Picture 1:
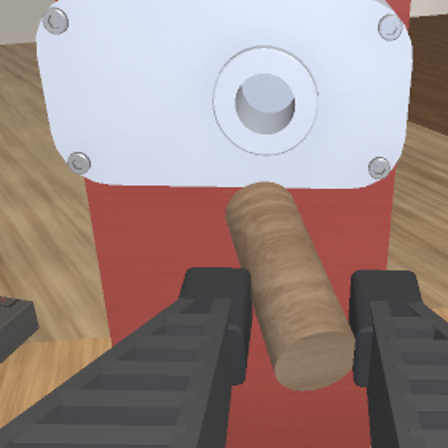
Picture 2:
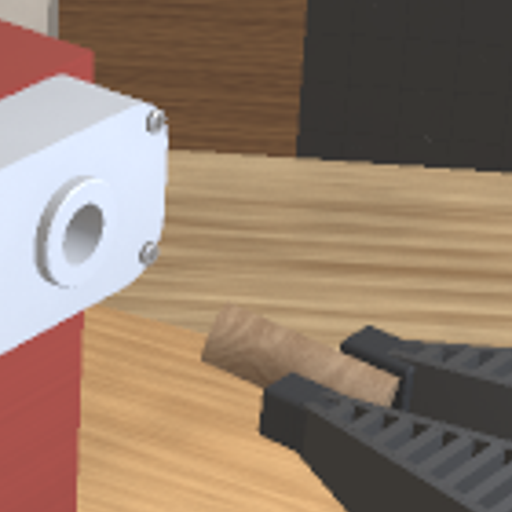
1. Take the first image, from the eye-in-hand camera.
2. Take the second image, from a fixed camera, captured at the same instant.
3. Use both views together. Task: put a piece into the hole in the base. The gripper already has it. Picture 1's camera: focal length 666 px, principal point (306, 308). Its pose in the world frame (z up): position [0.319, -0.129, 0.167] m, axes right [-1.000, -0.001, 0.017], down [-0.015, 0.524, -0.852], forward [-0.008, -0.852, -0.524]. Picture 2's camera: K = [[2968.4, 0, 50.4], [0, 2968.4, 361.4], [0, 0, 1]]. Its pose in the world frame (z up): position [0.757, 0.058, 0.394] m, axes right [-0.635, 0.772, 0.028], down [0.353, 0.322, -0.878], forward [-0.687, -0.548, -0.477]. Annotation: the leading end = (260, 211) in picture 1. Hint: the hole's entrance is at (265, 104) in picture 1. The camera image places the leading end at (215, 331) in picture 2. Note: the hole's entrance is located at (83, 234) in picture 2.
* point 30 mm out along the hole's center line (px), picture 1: (256, 148)
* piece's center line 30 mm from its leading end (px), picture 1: (304, 327)
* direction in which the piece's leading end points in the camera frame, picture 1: [-0.27, -0.69, 0.67]
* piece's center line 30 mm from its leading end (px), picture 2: (352, 393)
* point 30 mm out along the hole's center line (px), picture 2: (201, 279)
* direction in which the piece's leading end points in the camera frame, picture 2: [-0.89, -0.41, 0.21]
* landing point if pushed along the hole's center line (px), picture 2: (83, 279)
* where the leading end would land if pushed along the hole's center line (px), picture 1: (269, 152)
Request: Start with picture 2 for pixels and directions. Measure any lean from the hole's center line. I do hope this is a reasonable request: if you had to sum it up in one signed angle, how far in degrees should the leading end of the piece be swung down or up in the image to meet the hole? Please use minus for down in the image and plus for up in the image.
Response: -3°
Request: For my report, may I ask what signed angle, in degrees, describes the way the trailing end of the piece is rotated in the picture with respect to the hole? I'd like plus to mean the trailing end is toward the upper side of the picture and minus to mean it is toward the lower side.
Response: -3°
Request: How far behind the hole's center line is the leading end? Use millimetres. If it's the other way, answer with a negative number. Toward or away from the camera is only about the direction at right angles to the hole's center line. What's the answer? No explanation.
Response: 6
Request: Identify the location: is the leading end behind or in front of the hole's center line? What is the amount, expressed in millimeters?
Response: behind, 6 mm
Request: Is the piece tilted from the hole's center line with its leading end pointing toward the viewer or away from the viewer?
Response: toward
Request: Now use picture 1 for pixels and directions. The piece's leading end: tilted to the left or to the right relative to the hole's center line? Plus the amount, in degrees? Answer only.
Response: left, 18°
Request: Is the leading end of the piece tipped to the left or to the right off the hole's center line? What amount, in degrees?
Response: left, 18°
